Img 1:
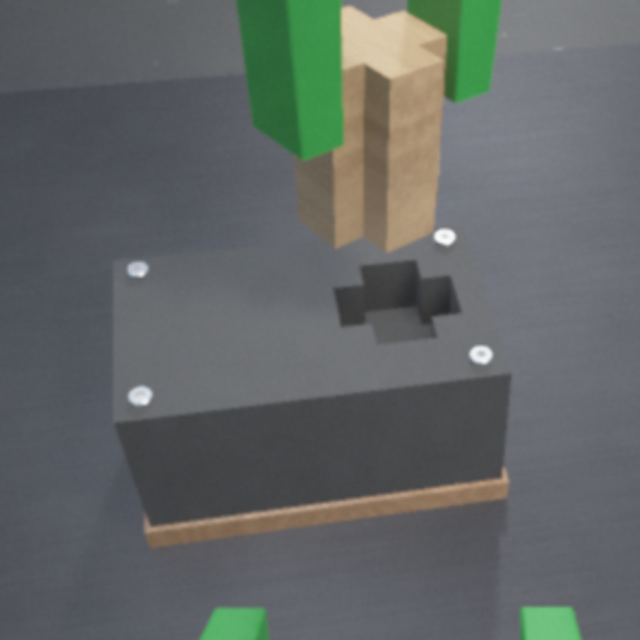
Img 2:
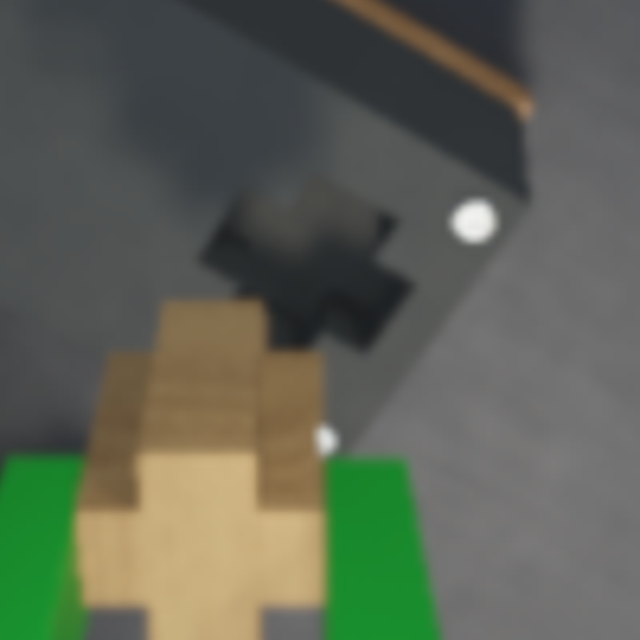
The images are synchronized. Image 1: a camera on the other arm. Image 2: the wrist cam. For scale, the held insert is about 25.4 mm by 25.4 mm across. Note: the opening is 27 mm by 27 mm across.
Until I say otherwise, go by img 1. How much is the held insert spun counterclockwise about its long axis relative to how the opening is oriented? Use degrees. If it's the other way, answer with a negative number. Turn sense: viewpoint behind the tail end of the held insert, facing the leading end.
31

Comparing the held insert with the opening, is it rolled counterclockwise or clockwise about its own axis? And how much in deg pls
Counterclockwise, 31°

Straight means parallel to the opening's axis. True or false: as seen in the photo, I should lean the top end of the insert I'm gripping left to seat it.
True

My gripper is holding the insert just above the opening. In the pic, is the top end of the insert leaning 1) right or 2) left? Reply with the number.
1

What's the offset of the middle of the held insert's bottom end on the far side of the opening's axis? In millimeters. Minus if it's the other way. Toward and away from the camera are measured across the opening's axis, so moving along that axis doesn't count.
-7

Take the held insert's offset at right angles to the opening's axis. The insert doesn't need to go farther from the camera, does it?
Yes, it does.

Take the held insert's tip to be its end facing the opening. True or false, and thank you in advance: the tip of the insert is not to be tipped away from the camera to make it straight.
False
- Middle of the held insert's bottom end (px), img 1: (368, 212)
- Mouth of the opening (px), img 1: (397, 300)
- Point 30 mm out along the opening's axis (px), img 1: (393, 184)
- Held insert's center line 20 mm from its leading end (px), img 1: (368, 116)
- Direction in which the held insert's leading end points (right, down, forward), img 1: [-0.07, 0.66, 0.75]
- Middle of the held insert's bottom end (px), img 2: (217, 394)
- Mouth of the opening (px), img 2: (306, 273)
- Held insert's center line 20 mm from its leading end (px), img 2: (208, 486)
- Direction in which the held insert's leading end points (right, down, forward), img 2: [0.00, -0.47, 0.88]
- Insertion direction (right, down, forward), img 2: [0.07, -0.48, 0.88]
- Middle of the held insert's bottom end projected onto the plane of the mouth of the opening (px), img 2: (243, 286)
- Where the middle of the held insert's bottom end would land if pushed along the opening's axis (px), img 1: (374, 322)
